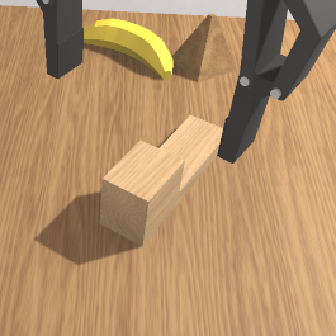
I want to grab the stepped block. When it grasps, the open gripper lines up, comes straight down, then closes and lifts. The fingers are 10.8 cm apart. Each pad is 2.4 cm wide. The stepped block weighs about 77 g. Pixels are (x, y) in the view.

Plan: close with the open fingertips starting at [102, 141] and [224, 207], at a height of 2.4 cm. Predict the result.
It's held firmly, and lifts cleanly.
